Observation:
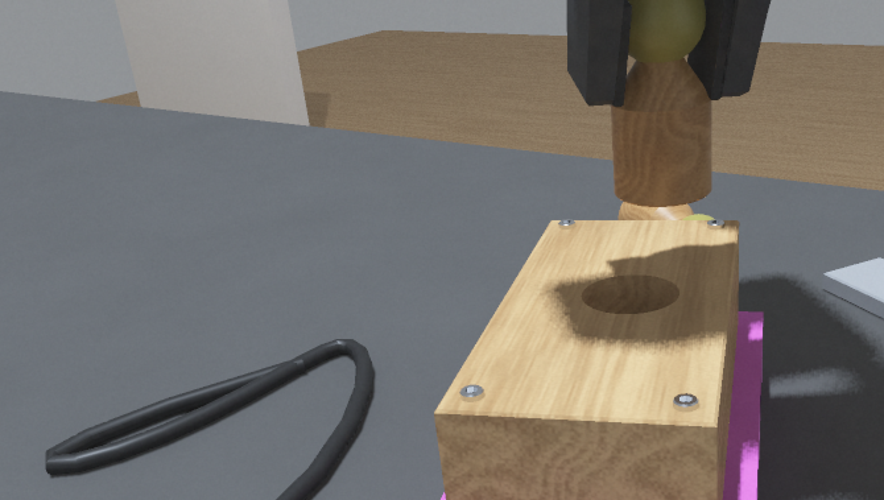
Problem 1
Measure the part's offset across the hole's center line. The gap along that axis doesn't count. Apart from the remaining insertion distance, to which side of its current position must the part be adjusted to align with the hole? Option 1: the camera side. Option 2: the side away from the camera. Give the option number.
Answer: 1
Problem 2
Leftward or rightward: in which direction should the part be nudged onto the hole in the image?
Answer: Leftward
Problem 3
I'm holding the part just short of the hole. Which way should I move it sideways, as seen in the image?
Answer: Left.
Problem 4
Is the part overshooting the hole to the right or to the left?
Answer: right
